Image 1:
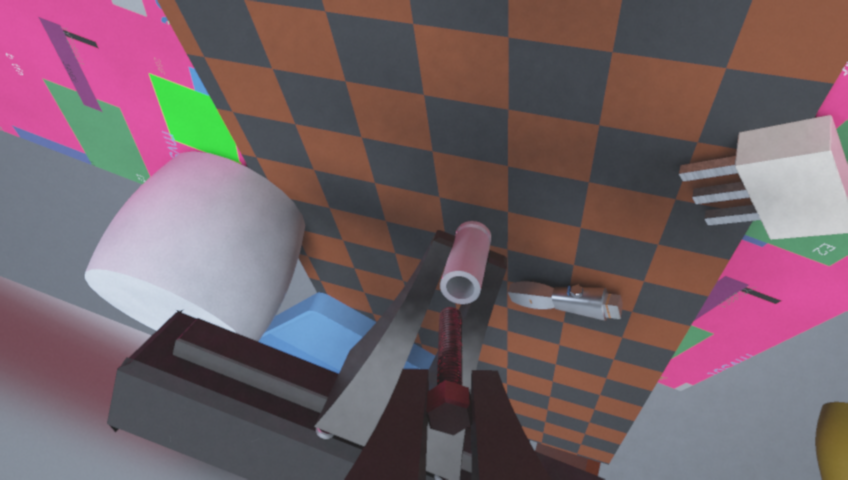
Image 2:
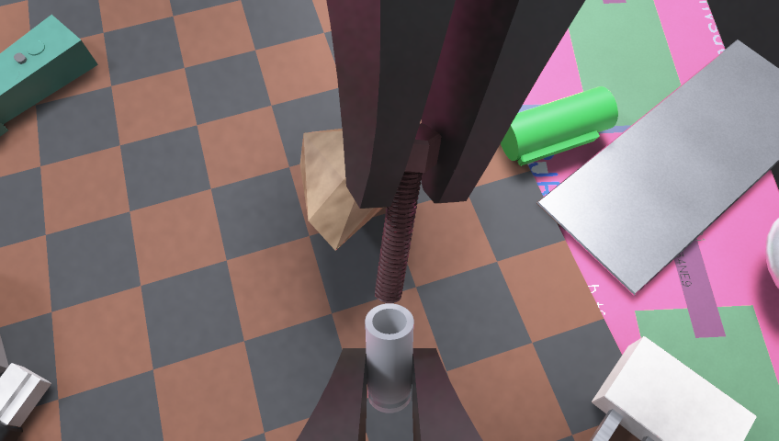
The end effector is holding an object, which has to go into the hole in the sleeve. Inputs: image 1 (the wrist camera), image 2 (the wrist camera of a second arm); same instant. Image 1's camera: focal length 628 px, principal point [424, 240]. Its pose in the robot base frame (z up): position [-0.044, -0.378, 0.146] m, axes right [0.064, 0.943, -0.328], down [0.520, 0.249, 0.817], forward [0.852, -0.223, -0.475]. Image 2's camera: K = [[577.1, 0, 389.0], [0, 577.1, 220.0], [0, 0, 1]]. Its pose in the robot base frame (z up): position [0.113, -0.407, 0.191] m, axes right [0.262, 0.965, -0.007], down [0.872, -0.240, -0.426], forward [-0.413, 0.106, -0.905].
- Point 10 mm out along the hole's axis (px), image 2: [389, 282]

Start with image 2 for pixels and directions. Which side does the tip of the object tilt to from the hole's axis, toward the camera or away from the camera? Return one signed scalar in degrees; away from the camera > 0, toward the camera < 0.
-7

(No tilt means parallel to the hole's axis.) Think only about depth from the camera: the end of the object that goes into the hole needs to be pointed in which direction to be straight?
Away from the camera

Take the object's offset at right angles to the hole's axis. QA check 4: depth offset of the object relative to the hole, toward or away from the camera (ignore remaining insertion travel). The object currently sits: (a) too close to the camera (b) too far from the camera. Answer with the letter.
a

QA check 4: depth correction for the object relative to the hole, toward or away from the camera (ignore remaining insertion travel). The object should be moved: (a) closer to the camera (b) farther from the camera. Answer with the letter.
b
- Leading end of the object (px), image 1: [450, 315]
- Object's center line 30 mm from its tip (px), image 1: [449, 413]
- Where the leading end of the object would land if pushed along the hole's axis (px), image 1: [456, 292]
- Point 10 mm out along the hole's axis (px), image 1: [453, 314]
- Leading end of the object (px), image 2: [388, 295]
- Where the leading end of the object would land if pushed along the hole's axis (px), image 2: [388, 327]
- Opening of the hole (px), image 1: [460, 287]
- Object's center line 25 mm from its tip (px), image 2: [407, 168]

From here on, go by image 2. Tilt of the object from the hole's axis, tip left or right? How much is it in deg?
Left, 7°

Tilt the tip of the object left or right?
Right
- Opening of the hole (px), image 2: [389, 321]

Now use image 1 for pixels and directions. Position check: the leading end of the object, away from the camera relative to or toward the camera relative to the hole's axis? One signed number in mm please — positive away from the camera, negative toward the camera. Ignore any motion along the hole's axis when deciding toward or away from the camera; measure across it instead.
1.7
